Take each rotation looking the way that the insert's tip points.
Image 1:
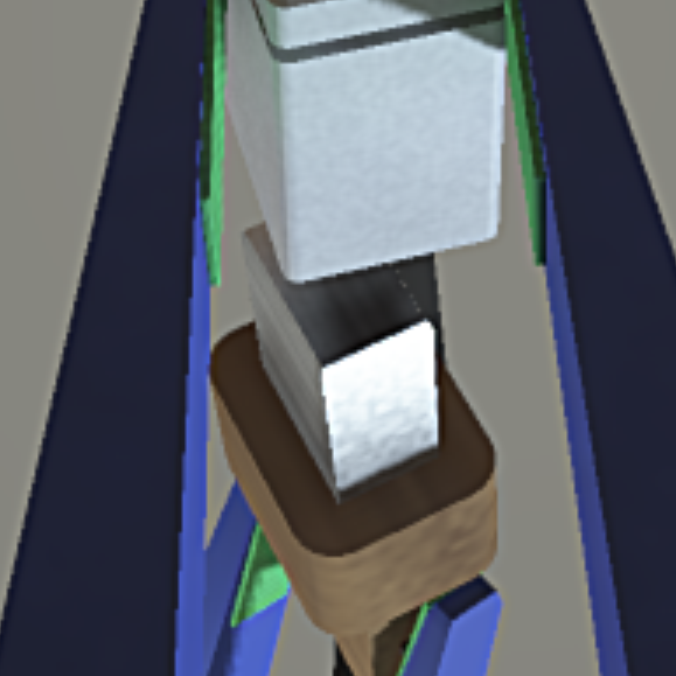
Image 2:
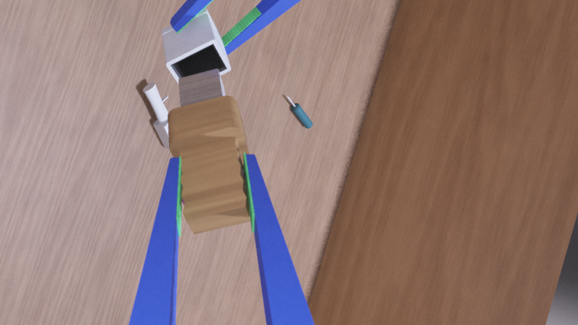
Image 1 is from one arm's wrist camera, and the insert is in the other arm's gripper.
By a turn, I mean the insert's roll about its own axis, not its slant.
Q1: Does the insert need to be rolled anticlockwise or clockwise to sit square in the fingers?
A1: clockwise
